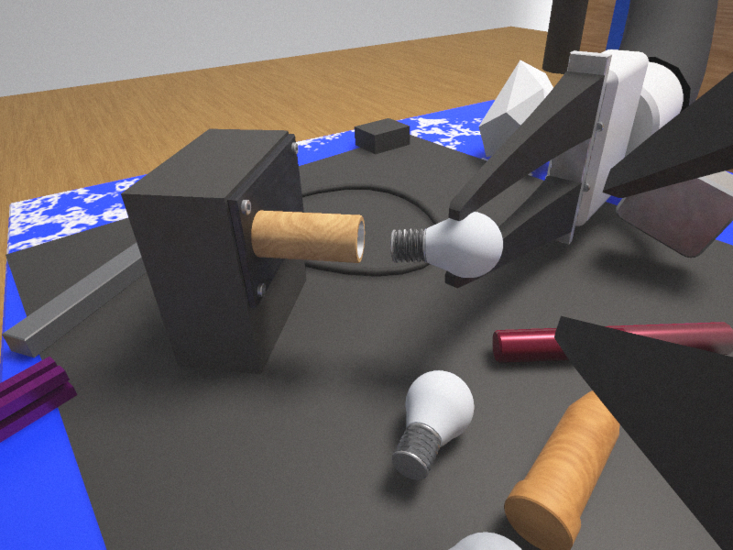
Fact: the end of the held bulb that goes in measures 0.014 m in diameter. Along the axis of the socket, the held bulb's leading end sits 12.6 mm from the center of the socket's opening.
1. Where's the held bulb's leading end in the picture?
[393, 246]
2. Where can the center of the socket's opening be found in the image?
[360, 239]
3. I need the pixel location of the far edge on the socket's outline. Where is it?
[363, 239]
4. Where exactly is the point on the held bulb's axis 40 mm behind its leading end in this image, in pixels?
[494, 244]
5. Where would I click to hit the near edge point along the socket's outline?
[357, 239]
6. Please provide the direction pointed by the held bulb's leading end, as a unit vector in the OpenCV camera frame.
[-0.97, 0.01, 0.24]
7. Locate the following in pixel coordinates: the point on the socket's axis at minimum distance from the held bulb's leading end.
[392, 241]
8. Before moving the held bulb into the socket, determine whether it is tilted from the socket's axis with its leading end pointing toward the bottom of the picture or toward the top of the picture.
down
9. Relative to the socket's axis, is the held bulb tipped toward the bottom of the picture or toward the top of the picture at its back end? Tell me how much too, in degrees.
up, 4°
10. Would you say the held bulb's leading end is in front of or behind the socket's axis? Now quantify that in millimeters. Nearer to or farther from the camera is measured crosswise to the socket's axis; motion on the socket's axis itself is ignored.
Unclear from this view: probably between 0.0 mm and 10.0 mm behind. A closer look or another angle would help.
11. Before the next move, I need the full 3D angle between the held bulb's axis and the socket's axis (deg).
6°
